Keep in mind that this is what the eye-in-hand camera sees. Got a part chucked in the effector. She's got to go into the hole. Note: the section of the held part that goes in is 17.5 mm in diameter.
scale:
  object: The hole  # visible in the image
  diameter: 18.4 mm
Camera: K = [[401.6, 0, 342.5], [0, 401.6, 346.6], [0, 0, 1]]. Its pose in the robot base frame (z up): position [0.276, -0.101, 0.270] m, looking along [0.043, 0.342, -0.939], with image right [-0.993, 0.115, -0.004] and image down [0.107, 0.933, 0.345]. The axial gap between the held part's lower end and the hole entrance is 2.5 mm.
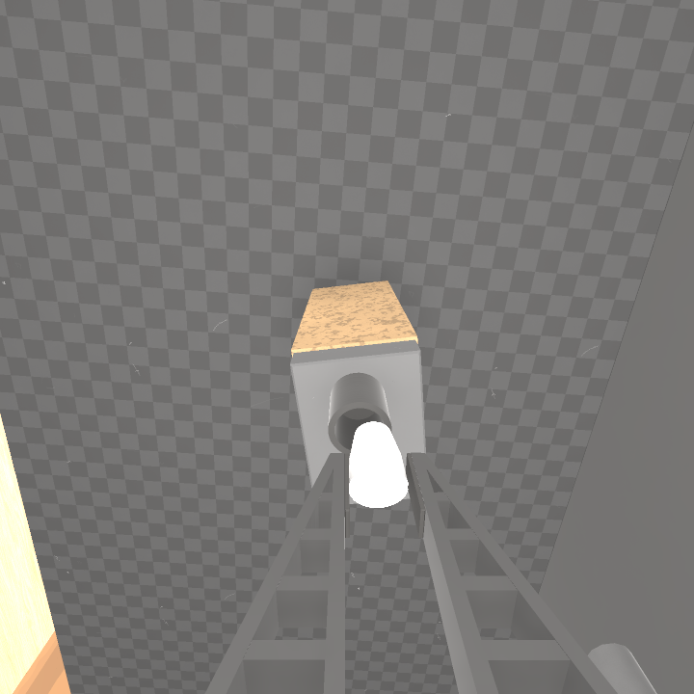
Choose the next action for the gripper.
Swing the part's tail end 10° towards the camera, pivoting on its leading end. Move the part 4.5 mm left and 1.1 mm towards the camera. Then push it straight in.
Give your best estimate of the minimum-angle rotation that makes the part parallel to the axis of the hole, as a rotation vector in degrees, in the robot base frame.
[10, 0, 0]
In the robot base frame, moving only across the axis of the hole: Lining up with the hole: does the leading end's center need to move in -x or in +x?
+x
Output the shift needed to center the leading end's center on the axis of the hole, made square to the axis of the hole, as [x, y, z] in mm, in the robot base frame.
[4.4, -1.2, 0.0]
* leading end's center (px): [372, 435]
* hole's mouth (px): [359, 430]
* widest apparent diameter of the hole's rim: 50 px
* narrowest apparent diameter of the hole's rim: 43 px
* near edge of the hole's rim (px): [357, 408]
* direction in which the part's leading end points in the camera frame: [-0.01, -0.51, 0.86]
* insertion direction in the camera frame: [0.00, -0.34, 0.94]
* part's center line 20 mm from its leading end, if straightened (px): [376, 471]
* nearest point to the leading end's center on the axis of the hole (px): [360, 434]
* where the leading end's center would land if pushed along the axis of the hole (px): [372, 432]
